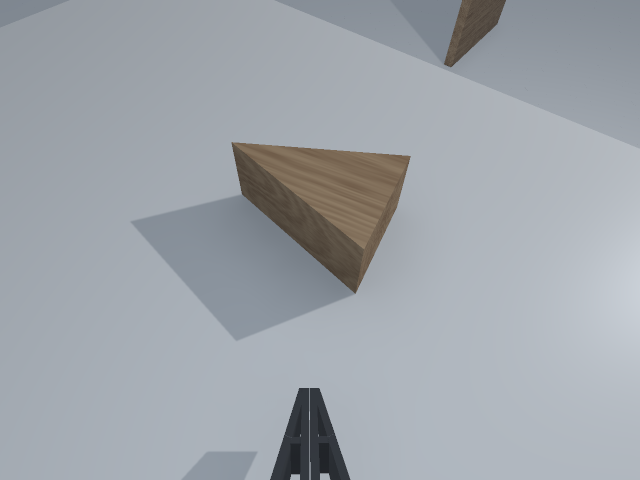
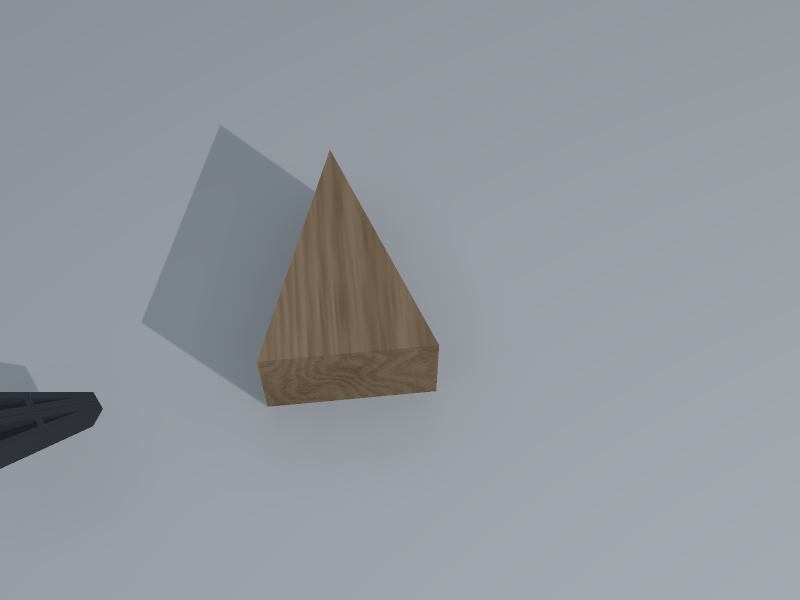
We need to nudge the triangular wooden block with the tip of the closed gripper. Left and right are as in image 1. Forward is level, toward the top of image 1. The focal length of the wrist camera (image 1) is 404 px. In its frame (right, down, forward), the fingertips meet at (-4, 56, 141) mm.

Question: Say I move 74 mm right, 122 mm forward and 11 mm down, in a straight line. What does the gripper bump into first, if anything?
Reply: Nothing
